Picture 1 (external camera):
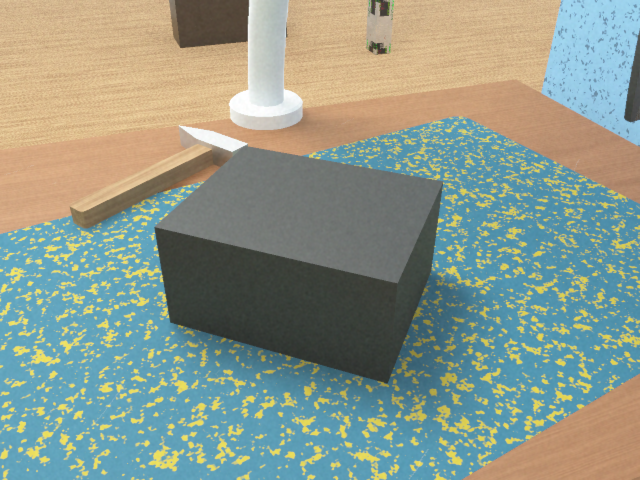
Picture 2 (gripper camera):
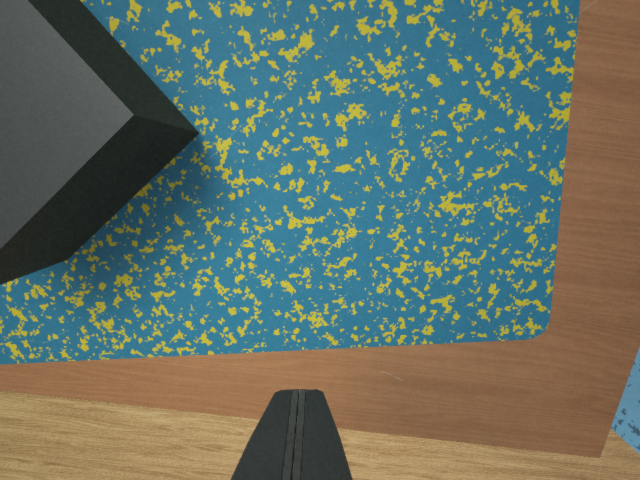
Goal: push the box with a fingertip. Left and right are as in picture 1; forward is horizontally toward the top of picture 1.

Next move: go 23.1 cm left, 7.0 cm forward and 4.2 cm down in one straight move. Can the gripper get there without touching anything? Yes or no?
Yes
